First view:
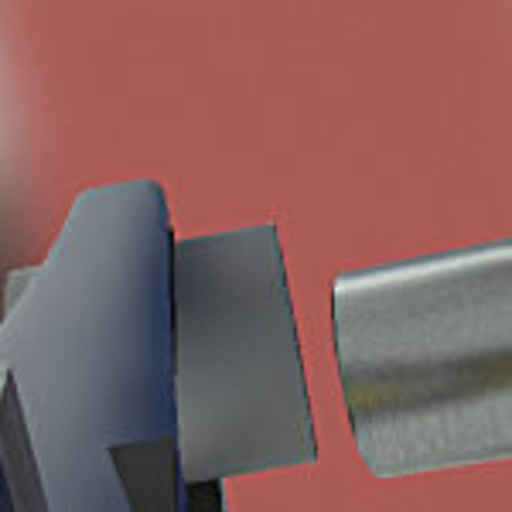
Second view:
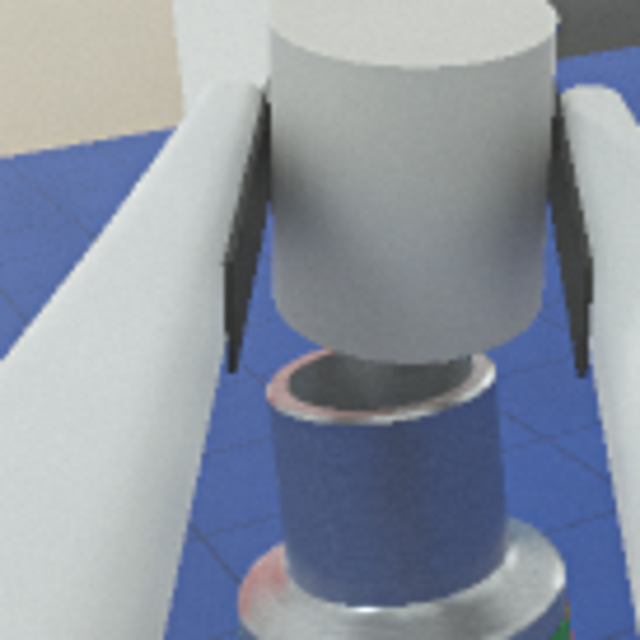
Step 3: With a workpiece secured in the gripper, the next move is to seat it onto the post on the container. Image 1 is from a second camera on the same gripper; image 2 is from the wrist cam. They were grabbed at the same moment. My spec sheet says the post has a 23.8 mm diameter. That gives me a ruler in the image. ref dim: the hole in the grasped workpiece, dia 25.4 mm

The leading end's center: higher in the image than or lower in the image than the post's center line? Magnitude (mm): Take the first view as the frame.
higher, 5 mm
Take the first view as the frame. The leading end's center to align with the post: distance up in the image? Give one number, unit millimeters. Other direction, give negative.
-5
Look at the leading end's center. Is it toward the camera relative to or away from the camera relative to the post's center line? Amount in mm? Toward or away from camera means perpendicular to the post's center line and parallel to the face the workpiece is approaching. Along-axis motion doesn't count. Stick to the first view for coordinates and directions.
away, 3 mm
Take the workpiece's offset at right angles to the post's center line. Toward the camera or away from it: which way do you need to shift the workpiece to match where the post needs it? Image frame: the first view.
Toward
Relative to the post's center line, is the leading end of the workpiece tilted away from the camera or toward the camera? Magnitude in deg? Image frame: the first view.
away, 13°
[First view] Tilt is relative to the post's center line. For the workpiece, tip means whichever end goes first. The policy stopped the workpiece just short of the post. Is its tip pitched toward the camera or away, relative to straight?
Its tip is pitched away from the camera.
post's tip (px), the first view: (358, 375)
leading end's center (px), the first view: (296, 341)
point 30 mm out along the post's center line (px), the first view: (113, 421)
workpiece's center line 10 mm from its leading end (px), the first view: (212, 356)
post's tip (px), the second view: (380, 374)
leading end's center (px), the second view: (408, 293)
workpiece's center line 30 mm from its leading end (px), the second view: (413, 25)
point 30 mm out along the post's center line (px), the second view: (352, 90)
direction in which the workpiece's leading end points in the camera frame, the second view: [-0.02, 0.92, 0.40]
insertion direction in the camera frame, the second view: [0.09, 0.98, 0.20]
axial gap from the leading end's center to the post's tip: 7 mm
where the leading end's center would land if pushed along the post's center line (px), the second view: (414, 354)
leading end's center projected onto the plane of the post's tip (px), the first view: (354, 330)
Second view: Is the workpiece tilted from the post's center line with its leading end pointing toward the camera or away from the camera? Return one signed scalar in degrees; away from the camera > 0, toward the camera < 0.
12
